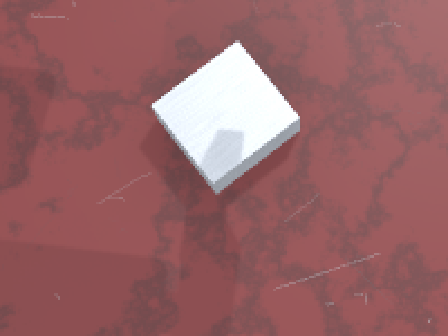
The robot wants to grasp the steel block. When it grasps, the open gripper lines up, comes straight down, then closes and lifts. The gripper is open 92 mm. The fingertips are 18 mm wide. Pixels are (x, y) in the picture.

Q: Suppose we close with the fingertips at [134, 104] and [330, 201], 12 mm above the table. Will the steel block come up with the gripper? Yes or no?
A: Yes
